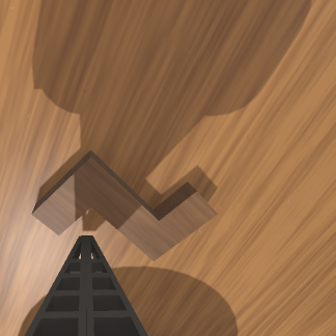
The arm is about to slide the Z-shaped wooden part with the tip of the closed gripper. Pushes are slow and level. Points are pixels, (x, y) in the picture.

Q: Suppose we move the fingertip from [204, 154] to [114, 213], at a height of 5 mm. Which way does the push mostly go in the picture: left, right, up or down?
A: left

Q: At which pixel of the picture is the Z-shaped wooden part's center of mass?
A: [123, 208]

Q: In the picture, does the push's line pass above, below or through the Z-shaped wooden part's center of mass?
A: Through it

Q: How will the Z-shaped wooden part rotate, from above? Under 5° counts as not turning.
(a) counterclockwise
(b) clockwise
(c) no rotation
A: c
